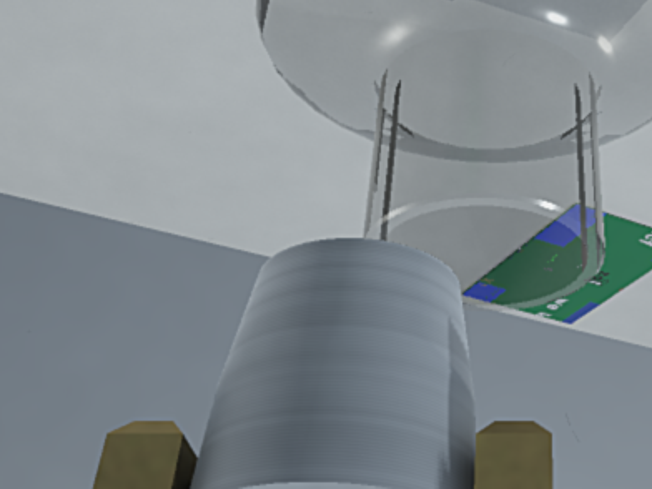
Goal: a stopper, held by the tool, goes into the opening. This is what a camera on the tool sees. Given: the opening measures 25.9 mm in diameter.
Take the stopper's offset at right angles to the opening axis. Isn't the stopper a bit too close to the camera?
Yes
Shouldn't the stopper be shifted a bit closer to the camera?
No
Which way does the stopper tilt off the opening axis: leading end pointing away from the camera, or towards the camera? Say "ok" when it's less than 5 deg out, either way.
ok
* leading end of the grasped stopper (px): (359, 286)
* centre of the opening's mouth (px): (483, 258)
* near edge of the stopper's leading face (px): (358, 238)
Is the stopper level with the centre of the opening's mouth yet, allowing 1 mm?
no
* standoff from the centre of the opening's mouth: 0.0110 m
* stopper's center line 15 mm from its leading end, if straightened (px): (342, 436)
